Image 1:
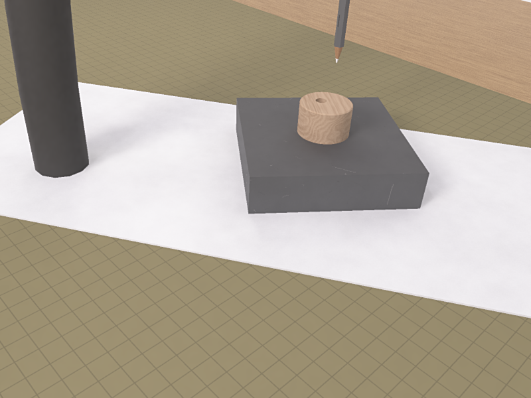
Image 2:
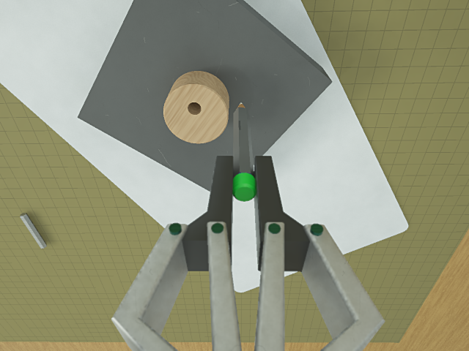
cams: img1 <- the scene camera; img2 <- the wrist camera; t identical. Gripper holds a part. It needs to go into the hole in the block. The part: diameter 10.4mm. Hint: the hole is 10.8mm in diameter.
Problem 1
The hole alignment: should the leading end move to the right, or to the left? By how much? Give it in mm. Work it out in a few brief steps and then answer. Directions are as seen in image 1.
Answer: Leading end at (336, 62), hole at (321, 100)
Gap along the axis ≈ 25.8 mm
Pushed straight in, it lands at (333, 86)
Its miss has a component of 10.6 px to the right
Scale that way ≈ 0.99 px/mm
Offset = 10.6 / 0.99 = 10.7 mm
Answer: left, 10.7 mm
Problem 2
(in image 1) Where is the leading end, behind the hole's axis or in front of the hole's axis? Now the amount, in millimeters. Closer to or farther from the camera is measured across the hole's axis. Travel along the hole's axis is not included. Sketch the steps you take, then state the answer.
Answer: Image 1: leading end at (336, 62), hole at (321, 100)
Image 2: leading end at (241, 103), hole at (194, 108)
Let g be the gap along the axis, d the offset away from image 1's camera, and s the offset to the right in image 1
s ≈ 10.7 mm
In image 1 it looks 39.2 mm out along the axis: 0.91 g + 0.41 d = 39.2
In image 2 it looks -12.7 mm out along the axis: 0.43 g - 0.76 d + 0.49 s = -12.7
Solving: g = 25.9 mm, d = 38.2 mm
Answer: behind, 38.2 mm
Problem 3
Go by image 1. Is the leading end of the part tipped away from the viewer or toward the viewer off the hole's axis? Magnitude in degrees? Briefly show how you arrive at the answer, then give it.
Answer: If it were straight, the part would be seen about 70° from end-on
It's seen about 70° from end-on
Its rear end leans 70 - 70 = 0°
Answer: 0°
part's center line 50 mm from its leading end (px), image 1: (343, 12)
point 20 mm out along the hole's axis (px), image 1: (323, 81)
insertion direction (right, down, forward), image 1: [-0.05, 0.82, 0.57]
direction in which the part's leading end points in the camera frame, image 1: [-0.05, 0.82, 0.57]
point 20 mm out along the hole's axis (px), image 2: (191, 119)
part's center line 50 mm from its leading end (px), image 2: (242, 138)
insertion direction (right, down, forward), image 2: [0.01, -0.59, 0.81]
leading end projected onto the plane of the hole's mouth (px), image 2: (240, 89)
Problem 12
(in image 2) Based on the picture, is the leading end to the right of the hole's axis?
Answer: yes
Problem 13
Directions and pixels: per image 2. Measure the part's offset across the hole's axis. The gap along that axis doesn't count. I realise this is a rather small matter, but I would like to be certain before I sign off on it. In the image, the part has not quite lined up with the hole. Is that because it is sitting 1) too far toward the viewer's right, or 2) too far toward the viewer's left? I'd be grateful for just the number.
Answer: 1
